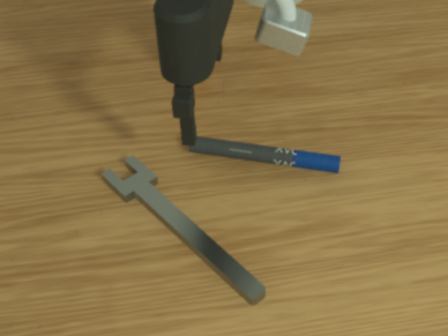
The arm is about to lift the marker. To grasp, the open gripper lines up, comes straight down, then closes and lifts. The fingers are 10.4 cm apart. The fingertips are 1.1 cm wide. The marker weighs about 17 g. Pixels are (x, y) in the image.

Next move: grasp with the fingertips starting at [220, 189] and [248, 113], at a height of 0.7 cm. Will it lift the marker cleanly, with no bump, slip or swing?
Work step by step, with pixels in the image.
Way in: clear.
The fingers overlap it by 0.9 cm from their tips.
Width at the pads: 1.5 cm
Once gripped, the pads press on it head-on.
Weight: about 17 g
Center of mass: [264, 154], 2.8 cm horizontally from the middle of where it's gripped
The pads can hold that.
Answer: Yes.
